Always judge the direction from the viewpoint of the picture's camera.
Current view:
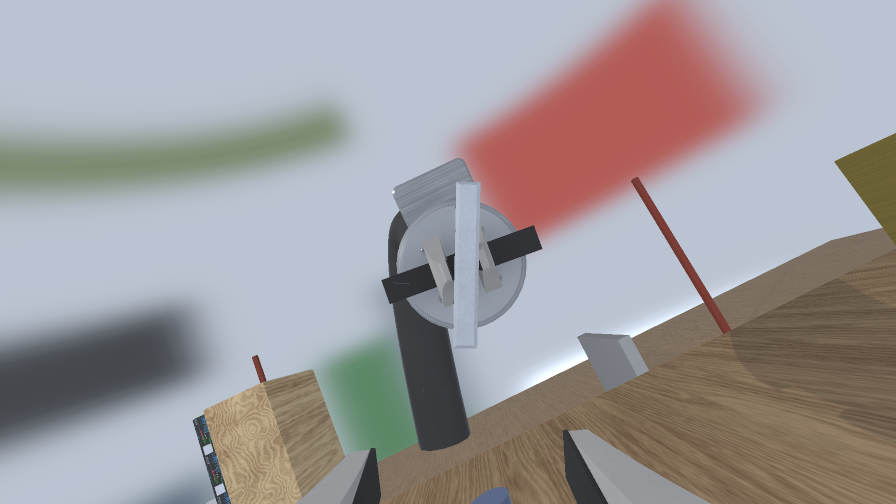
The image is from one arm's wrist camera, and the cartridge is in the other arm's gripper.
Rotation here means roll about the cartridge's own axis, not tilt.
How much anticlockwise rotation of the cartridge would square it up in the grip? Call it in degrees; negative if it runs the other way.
+21
